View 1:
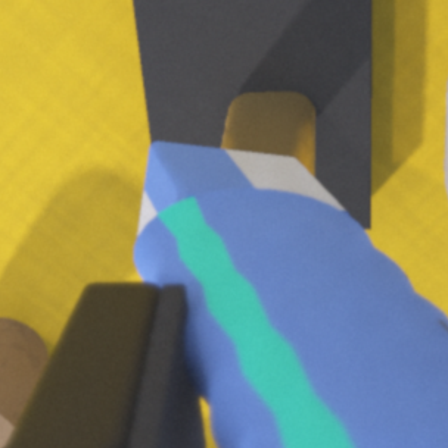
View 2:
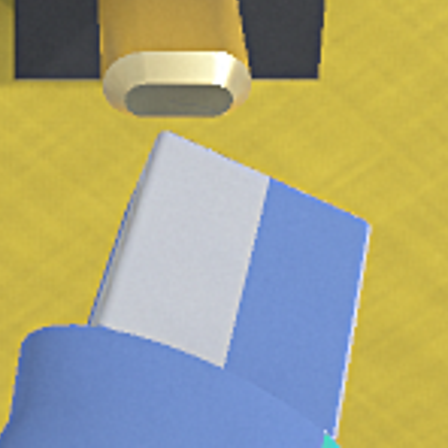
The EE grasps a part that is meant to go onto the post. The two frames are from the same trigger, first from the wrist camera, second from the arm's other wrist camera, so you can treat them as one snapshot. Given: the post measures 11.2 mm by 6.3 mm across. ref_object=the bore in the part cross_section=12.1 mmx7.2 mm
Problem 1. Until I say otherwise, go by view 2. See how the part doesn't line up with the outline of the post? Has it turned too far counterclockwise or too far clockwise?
clockwise
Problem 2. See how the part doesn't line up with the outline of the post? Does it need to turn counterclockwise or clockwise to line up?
counterclockwise
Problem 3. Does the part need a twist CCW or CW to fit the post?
It needs a 15° twist CCW.
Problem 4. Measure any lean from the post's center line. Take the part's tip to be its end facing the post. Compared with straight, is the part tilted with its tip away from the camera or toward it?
It's tilted with its tip toward the camera.
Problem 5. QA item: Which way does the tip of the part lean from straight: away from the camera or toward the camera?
The tip leans 2° toward the camera.
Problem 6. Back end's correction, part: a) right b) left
a
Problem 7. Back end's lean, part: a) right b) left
b
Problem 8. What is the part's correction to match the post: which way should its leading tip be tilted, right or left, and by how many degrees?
Left, 19 degrees
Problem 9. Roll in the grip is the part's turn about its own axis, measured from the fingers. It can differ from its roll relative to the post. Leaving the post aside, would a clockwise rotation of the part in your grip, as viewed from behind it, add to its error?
Yes
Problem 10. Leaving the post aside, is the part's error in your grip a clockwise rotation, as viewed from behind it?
Yes
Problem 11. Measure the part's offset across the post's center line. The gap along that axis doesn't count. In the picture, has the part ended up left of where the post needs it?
No
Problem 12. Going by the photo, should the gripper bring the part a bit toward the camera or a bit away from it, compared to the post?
A bit toward the camera, 4 mm.
